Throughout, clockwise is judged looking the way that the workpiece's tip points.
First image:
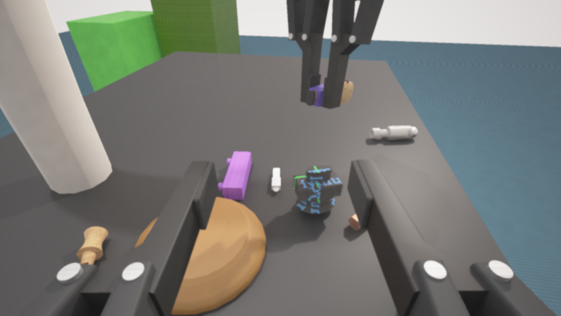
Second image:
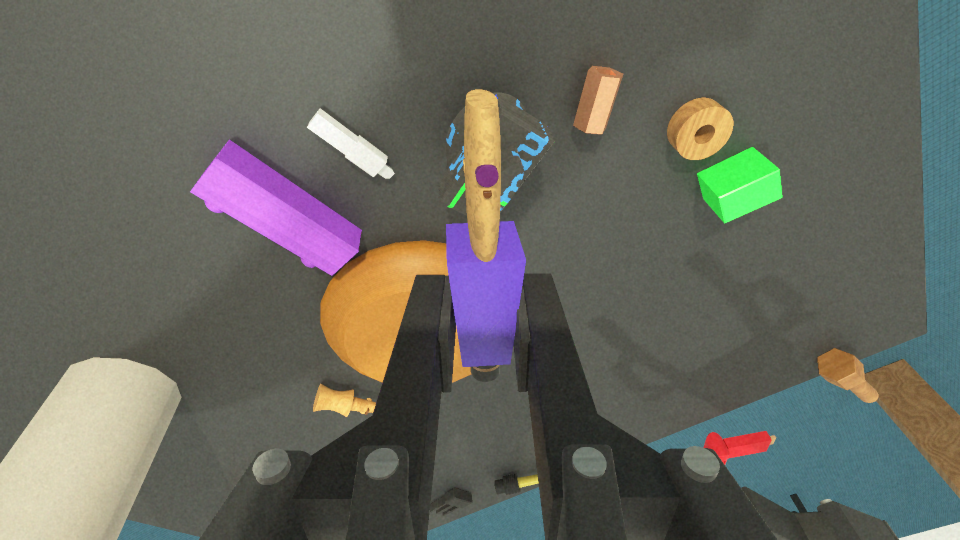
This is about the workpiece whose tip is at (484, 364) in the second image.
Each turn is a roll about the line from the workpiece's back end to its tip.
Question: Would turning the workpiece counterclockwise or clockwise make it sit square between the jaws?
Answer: clockwise
